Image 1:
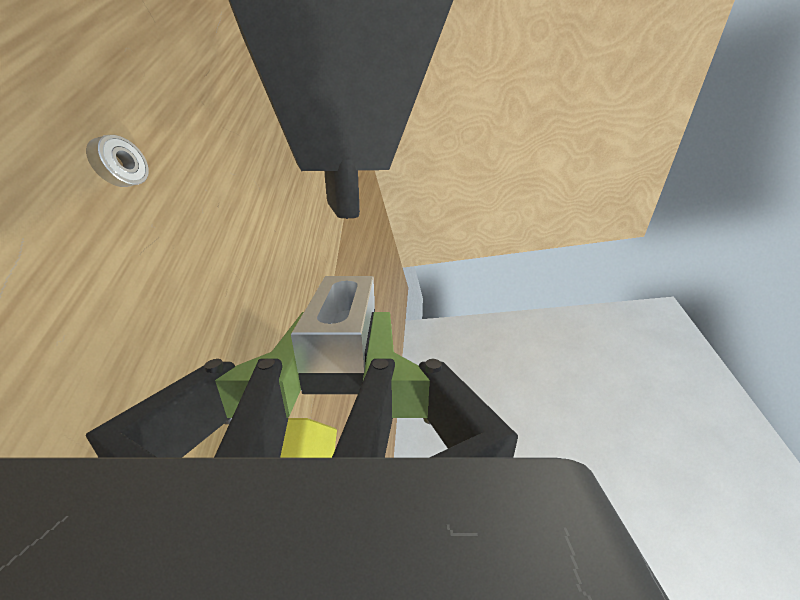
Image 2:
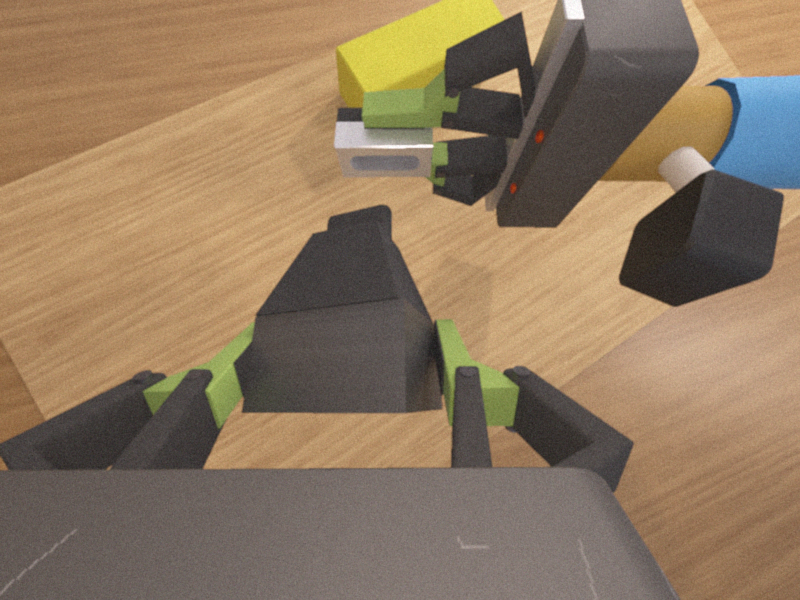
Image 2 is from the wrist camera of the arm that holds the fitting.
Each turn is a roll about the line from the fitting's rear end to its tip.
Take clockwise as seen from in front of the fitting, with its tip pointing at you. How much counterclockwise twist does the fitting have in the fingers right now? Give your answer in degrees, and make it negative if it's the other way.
-18.9
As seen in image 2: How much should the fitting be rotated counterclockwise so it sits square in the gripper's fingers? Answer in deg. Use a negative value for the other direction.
-18.9
